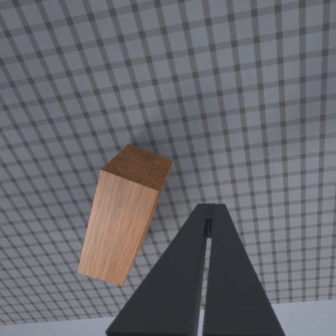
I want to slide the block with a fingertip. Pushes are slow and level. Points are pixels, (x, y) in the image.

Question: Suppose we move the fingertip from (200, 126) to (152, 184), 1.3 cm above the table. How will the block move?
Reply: It slides along with almost no turn.
